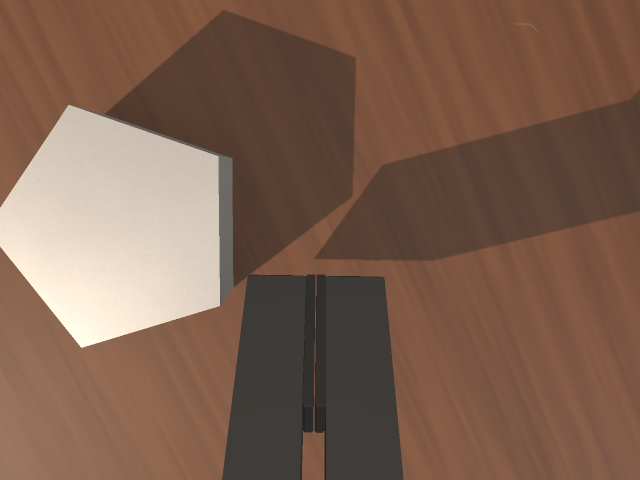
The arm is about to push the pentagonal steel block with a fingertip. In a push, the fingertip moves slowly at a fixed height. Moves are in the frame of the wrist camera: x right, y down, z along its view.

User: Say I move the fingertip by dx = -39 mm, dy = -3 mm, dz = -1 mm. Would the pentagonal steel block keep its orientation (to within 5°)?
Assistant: No

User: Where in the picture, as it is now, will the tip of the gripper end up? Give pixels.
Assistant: (160, 281)

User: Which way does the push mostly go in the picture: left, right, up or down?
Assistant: left

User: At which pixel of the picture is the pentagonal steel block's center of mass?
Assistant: (130, 226)
